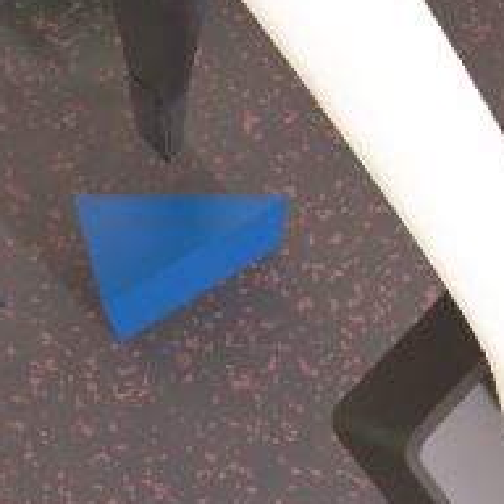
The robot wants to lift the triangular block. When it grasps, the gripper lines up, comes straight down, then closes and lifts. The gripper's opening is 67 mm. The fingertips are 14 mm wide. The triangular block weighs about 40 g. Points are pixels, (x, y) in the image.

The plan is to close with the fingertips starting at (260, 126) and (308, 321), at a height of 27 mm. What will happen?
It's held firmly, and lifts cleanly.
